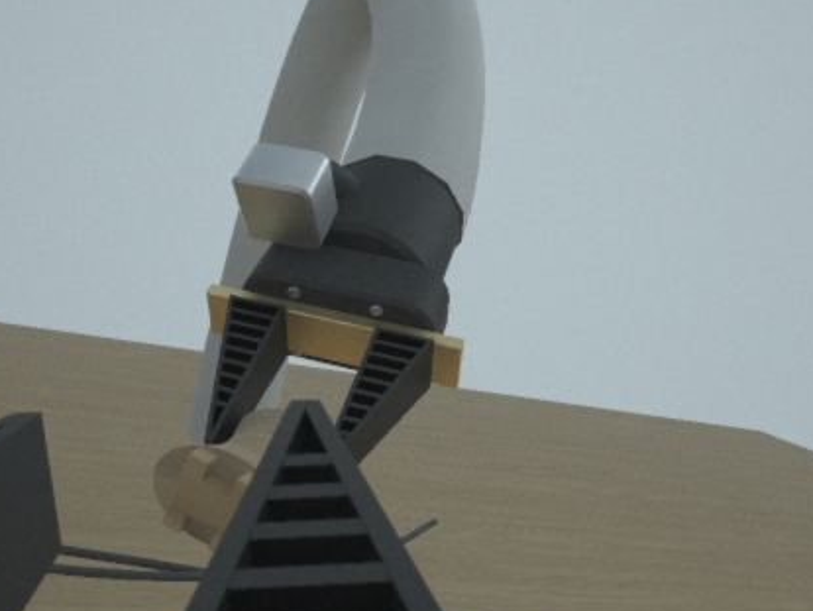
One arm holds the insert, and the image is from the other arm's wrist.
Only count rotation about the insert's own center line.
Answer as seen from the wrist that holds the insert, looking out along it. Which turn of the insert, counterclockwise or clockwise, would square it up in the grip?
Clockwise
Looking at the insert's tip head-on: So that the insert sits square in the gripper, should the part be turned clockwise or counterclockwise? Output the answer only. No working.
Counterclockwise
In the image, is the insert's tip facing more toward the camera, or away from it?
Toward
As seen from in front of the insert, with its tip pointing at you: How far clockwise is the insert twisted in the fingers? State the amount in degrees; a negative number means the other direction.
+12
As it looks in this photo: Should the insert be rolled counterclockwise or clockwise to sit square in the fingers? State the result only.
Counterclockwise
